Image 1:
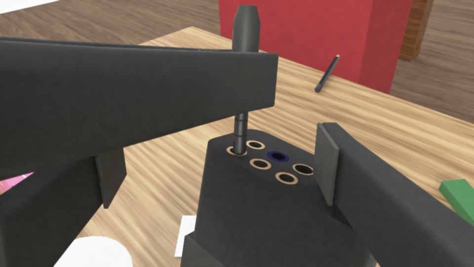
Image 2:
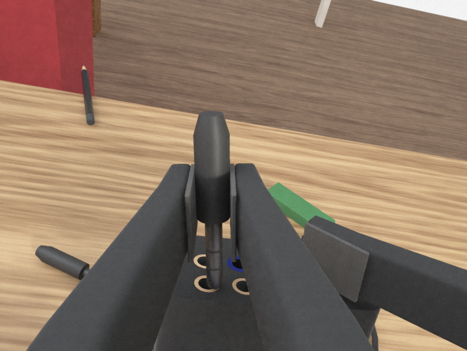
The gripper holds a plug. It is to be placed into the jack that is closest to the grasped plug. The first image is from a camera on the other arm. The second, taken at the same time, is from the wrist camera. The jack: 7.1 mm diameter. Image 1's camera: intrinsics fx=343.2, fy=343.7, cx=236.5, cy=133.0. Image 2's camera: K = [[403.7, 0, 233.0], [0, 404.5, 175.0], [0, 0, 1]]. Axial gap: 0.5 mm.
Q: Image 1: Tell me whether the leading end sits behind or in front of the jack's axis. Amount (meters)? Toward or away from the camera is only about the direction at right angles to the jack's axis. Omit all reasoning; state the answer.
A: 0.0029 m in front
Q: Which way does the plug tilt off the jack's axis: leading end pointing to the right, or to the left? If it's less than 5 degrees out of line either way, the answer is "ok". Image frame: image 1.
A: right
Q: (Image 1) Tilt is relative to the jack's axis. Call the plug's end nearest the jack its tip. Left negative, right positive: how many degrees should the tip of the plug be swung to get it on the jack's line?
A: -7°
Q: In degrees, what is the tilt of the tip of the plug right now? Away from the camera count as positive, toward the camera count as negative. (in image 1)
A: -6°
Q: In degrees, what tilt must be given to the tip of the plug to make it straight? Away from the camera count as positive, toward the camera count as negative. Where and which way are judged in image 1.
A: +6°
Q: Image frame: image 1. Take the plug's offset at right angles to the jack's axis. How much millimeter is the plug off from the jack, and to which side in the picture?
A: 1.4 mm to the right
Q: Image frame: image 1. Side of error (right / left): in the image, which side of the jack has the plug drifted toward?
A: Right
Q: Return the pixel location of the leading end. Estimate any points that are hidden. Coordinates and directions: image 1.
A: (239, 153)
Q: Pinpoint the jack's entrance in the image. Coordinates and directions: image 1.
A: (236, 151)
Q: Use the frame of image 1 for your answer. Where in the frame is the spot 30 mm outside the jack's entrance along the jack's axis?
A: (248, 92)
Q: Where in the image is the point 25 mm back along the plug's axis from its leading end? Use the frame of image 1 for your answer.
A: (242, 102)
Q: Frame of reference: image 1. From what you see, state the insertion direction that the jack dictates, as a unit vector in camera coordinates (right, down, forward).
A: [-0.17, 0.91, 0.38]
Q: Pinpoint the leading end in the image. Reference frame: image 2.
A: (214, 285)
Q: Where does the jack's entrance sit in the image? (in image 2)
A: (207, 283)
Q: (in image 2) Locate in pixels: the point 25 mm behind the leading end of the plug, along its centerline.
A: (213, 228)
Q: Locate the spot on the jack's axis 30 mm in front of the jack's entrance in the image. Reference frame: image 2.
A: (219, 215)
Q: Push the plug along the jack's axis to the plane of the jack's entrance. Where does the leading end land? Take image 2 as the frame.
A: (214, 286)
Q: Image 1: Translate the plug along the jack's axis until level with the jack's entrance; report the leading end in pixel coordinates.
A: (239, 154)
